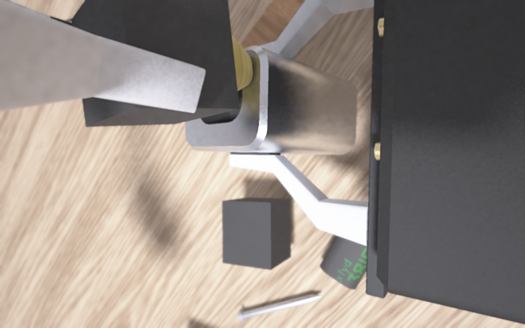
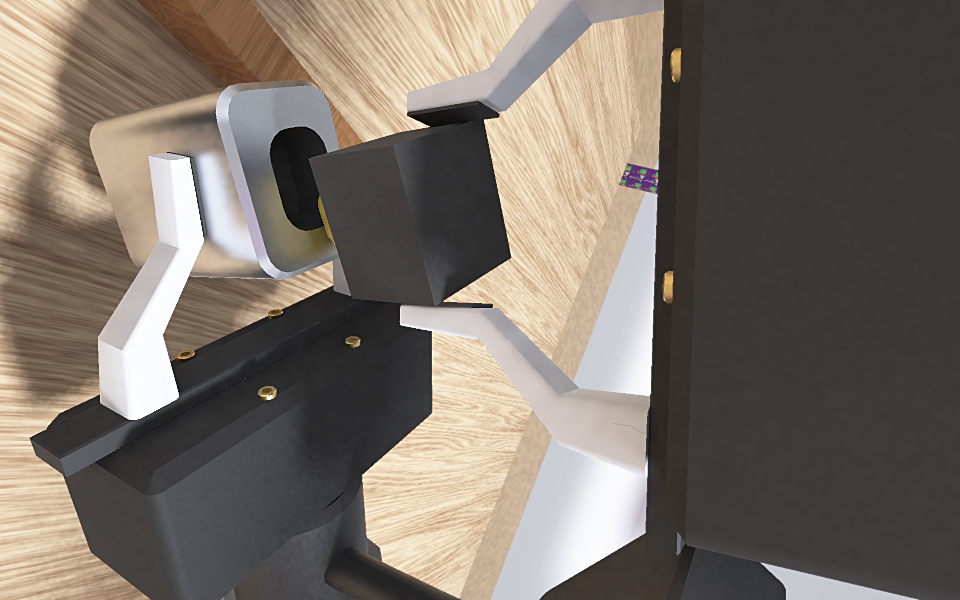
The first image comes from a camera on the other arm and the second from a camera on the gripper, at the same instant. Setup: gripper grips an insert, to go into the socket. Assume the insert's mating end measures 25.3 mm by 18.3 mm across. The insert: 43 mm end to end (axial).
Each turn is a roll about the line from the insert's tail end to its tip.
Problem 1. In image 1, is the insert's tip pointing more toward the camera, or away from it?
away
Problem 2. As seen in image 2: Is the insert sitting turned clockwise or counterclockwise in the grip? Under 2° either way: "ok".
counterclockwise
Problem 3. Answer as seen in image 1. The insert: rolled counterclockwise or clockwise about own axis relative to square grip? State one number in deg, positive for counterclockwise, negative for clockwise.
25
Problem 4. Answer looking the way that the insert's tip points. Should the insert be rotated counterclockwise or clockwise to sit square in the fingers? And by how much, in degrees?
25° clockwise
